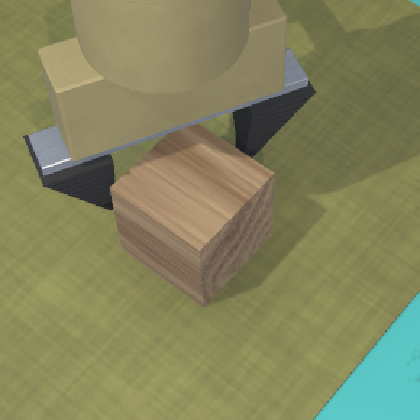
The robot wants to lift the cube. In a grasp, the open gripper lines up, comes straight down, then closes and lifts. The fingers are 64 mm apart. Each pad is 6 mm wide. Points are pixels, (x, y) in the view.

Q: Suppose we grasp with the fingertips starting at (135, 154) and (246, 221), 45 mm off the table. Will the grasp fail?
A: No
